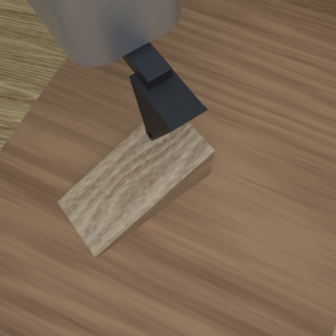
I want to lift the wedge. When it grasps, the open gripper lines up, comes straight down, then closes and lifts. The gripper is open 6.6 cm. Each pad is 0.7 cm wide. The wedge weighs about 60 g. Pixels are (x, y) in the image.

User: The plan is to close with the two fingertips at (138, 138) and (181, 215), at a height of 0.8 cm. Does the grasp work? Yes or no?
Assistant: Yes
